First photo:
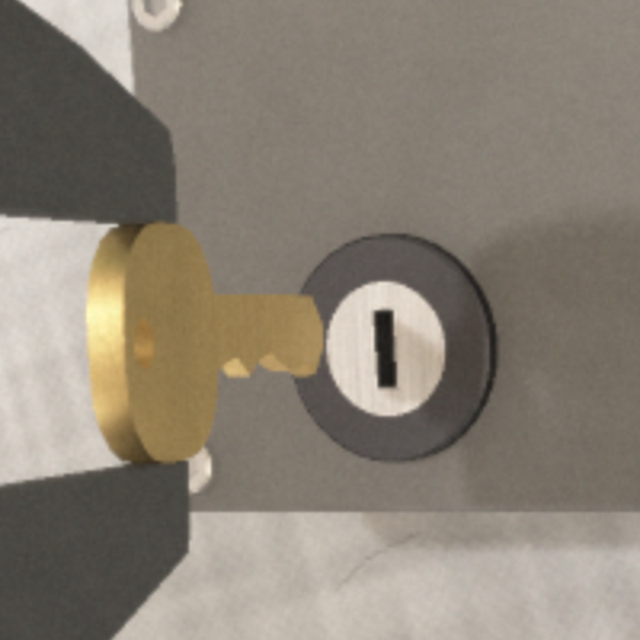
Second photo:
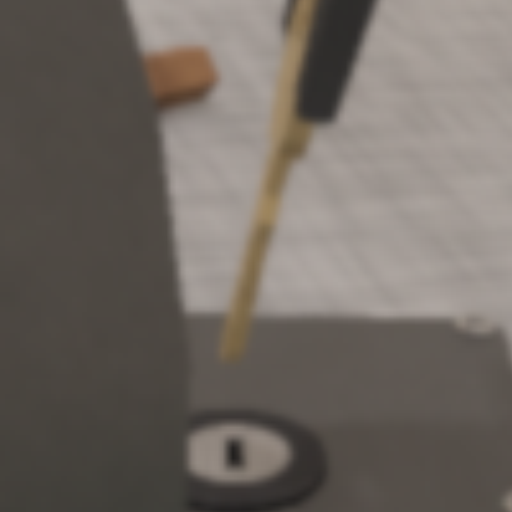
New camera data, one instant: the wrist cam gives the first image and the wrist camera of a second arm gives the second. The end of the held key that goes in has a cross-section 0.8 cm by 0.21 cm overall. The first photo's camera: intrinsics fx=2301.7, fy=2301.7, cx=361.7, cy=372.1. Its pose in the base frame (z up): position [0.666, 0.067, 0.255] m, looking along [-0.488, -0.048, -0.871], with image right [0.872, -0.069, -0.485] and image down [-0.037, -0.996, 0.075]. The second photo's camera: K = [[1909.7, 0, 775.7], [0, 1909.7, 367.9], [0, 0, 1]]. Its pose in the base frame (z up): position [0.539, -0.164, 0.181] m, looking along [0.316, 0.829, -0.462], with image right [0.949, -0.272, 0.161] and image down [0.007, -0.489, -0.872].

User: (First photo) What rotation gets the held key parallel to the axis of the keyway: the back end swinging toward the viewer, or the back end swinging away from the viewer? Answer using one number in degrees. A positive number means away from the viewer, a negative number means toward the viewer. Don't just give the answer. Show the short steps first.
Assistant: Tip at (312, 336)
30 mm back along its center line: (198, 341)
If it were straight, that would be at (141, 357)
The difference has a component of 55.1 px toward the viewer
At about 9.48 px/mm, that's 55.1 / 9.48 = 5.8 mm
Its back end leans asin(5.8 / 30) = 11° that way, so its tip points away from the viewer
Answer: 11

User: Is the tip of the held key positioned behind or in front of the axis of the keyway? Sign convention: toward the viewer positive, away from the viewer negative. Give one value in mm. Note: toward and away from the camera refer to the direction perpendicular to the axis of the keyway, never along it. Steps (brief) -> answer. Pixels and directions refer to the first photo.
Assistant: The first photo: tip at (312, 336), keyway at (385, 349)
The second photo: tip at (229, 357), keyway at (234, 453)
Let g be the gap along the axis, d the offset away from the first photo's camera, and s the offset downward in the first photo
s ≈ -2.3 mm
In the first photo it looks 7.0 mm out along the axis: 0.48 g + 0.88 d + 0.01 s = 7.0
In the second photo it looks 12.3 mm out along the axis: 0.85 g - 0.06 d - 0.52 s = 12.3
Solving: g = 13.1 mm, d = 0.8 mm
Answer: -0.8

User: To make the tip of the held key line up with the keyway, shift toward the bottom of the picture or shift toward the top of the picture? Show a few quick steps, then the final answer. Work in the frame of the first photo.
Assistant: Tip at (312, 336), keyway at (385, 349)
Gap along the axis ≈ 13.1 mm
Pushed straight in, it lands at (375, 328)
Its miss has a component of 21.7 px toward the top of the picture
Scale that way ≈ 9.58 px/mm
Offset = 21.7 / 9.58 = 2.3 mm
Answer: Down

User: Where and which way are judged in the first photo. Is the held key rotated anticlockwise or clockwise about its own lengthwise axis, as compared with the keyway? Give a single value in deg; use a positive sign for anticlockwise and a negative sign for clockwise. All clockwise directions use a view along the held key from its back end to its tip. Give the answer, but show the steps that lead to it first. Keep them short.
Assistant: Across its tip, its midline runs from (312, 324) to (313, 348)
Matched to the keyway, that would run from (312, 324) to (313, 348)
So it's rolled about 0°
Answer: 0
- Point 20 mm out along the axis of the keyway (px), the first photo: (286, 362)
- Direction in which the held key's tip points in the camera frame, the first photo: [0.31, -0.03, 0.95]
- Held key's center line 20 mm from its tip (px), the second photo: (265, 218)
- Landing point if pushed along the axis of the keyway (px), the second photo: (226, 444)

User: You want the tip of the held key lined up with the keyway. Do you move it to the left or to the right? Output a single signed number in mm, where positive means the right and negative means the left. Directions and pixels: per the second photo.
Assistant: 1.1

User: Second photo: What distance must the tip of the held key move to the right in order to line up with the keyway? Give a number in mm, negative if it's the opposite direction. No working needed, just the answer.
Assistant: 1.1

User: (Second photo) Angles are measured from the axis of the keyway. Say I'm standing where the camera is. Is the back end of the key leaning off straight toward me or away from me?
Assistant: Away

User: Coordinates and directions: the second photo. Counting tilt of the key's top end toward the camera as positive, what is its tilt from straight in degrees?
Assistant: -3°

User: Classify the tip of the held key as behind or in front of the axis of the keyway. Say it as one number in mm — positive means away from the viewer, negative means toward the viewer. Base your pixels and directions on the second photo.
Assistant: 2.2
